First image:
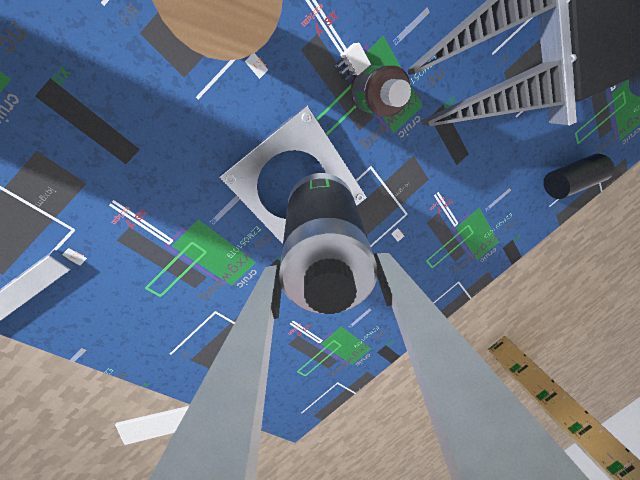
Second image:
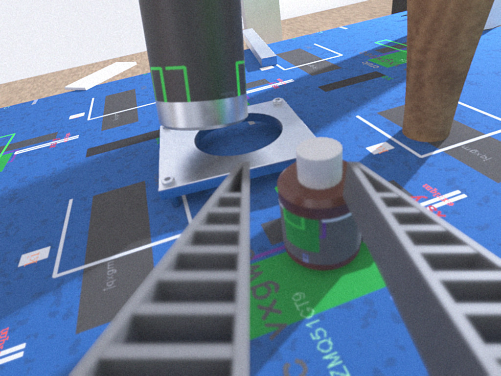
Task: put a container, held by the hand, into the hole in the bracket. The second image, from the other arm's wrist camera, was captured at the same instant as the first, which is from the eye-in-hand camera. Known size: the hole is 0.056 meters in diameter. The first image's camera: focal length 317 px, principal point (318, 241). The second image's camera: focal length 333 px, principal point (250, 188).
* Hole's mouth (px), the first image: (293, 186)
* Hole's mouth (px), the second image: (238, 132)

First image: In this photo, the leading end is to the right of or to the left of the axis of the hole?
Right
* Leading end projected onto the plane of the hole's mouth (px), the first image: (315, 196)
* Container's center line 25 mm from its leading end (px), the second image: (199, 75)
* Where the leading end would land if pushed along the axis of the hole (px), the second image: (210, 145)
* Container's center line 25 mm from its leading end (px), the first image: (322, 218)
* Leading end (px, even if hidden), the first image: (320, 203)

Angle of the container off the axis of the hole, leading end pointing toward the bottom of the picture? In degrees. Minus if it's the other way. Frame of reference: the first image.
-0.8
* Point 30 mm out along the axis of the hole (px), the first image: (302, 200)
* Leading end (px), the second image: (204, 121)

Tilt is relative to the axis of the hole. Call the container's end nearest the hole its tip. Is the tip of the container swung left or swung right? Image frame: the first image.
It's swung right.

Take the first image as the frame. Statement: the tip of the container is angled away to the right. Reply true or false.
true

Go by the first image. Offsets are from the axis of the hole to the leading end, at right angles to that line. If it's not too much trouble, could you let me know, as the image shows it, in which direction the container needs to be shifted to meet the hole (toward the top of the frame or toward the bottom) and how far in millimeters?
Toward the top of the frame, 10.4 mm

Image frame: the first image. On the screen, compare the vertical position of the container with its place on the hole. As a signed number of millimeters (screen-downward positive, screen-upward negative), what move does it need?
-10.4 mm
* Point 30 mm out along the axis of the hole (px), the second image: (229, 85)
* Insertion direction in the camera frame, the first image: [-0.28, -0.46, 0.84]
